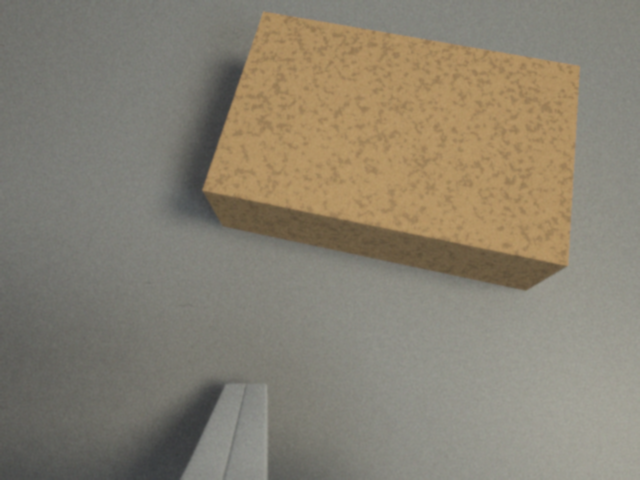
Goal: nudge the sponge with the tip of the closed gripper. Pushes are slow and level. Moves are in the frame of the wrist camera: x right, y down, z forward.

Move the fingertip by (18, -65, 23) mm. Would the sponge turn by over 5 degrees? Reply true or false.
true
